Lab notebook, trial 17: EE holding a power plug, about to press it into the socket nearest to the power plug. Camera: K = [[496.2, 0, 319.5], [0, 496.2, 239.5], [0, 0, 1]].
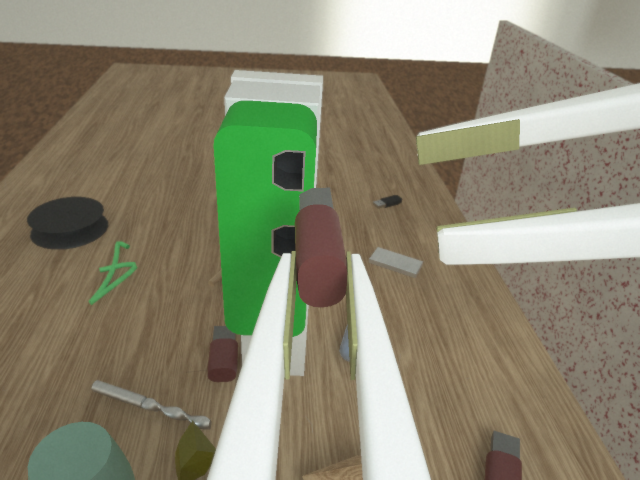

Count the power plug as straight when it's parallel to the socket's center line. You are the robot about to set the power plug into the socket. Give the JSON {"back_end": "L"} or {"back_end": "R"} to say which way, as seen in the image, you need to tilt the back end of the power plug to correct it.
{"back_end": "L"}
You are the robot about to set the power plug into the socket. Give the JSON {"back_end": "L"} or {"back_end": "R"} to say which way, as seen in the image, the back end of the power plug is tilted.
{"back_end": "R"}
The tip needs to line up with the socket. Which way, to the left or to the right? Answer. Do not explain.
Left
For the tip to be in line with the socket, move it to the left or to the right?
Left
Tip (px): (314, 207)
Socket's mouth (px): (288, 170)
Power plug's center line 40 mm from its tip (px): (320, 266)
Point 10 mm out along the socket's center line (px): (286, 180)
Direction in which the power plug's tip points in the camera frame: [-0.06, -0.57, 0.82]
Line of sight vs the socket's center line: 27 degrees
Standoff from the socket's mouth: 31.5 mm
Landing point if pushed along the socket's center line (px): (315, 173)
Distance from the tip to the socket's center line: 12.9 mm
